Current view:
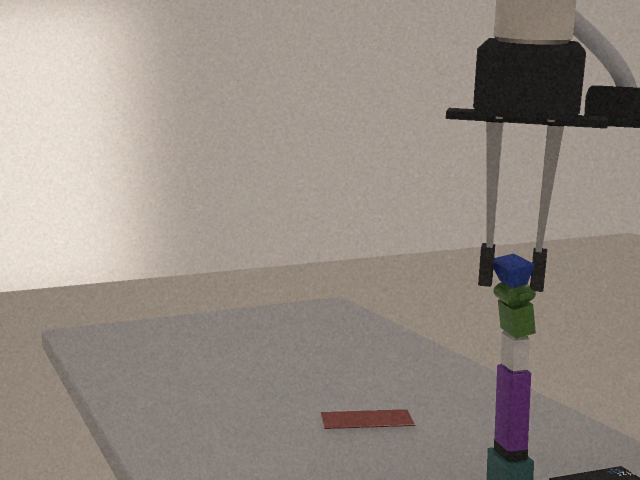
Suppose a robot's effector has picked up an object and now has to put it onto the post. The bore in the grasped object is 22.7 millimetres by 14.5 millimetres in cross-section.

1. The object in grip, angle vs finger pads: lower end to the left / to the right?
right

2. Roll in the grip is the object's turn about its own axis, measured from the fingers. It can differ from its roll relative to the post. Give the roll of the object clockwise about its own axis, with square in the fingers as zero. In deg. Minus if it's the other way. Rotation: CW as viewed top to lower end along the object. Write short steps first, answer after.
Across its lower end, its midline runs from (507, 333) to (528, 327)
Square in the fingers, that would run from (506, 331) to (529, 330)
So it's rolled about 30° anticlockwise
So: -30

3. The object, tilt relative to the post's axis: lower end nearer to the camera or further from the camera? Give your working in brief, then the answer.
If it were straight, the object would be seen about 74° from end-on
It's seen about 67° from end-on
Its top leans 74 - 67 = 7° nearer to the camera, so its lower end points further from the camera
So: further

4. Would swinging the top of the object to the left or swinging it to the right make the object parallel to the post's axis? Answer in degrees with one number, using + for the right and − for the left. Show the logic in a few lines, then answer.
Lower end at (517, 330)
50 mm back along its center line: (511, 266)
If it were straight, that would be at (520, 264)
The difference has a component of 8.7 px to the left
At about 1.41 px/mm, that's 8.7 / 1.41 = 6.2 mm
Its top leans asin(6.2 / 50) = 7° that way, so its lower end points to the right
So: 7

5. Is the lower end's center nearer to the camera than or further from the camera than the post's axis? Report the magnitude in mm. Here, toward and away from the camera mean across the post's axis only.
Hard to tell from this view: probably between 4.0 mm nearer and 8.0 mm further. A closer look or another angle would help.

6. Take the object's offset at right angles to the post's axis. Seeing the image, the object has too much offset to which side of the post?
The right

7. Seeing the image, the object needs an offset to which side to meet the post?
The left
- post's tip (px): (515, 333)
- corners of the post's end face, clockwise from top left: (502, 330), (516, 329), (528, 336), (514, 337)
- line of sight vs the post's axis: 74°
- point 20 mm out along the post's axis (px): (516, 307)
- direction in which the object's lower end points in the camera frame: [0.15, 0.95, 0.27]
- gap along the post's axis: 2.1 mm
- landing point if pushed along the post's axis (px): (517, 333)
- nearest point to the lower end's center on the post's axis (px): (515, 330)
